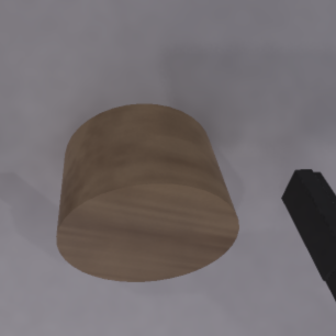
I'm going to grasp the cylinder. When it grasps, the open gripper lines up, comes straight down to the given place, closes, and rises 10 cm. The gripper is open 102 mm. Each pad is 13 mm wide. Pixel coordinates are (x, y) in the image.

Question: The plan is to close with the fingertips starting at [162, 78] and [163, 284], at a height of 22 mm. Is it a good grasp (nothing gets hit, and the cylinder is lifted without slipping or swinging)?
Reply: Yes
